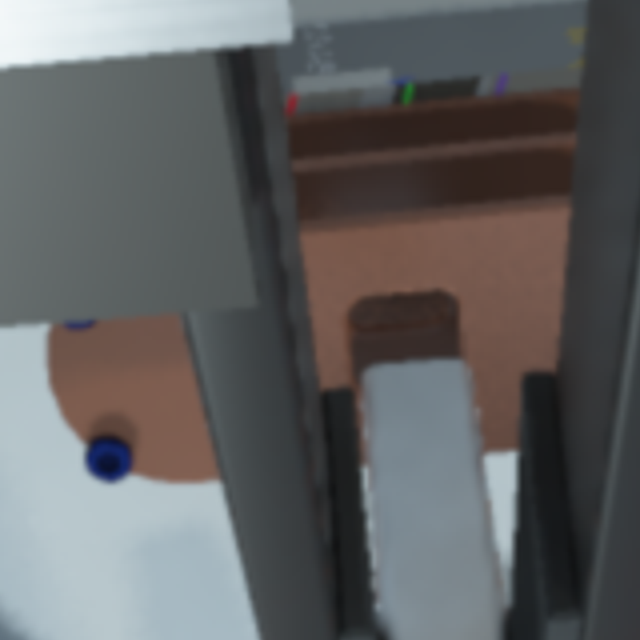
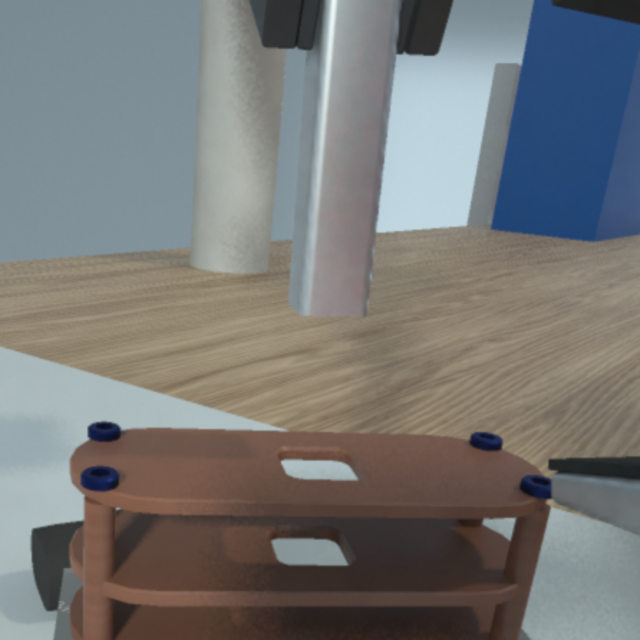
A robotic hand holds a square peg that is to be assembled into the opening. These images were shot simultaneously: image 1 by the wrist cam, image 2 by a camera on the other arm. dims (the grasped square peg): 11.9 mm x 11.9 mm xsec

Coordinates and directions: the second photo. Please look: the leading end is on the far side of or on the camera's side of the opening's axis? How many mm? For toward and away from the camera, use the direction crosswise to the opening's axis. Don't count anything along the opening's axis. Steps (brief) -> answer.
The second photo: leading end at (326, 308), opening at (320, 462)
The first photo: leading end at (418, 412), opening at (406, 347)
Let g be the gap along the axis, d the offset away from the second photo's camera, and s the offset to the right in the second photo
s ≈ -2.2 mm
In the second photo it looks 26.3 mm out along the axis: 0.93 g + 0.37 d = 26.3
In the first photo it looks 6.8 mm out along the axis: 0.48 g - 0.82 d + 0.31 s = 6.8
Solving: g = 25.9 mm, d = 6.0 mm
=> far side, 6.0 mm
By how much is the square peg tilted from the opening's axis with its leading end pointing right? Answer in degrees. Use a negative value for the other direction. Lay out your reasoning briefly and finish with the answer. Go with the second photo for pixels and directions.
Leading end at (326, 308)
30 mm back along its center line: (343, 120)
If it were straight, that would be at (348, 120)
The difference has a component of 5.0 px left
At about 6.4 px/mm, that's 5.0 / 6.4 = 0.8 mm
Its back end leans asin(0.8 / 30) = 2° that way, so its leading end points right
=> 2
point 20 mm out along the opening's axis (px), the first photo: (421, 435)
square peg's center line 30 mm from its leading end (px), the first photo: (436, 577)
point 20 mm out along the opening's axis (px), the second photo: (334, 351)
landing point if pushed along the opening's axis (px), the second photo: (309, 448)
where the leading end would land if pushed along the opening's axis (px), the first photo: (399, 297)
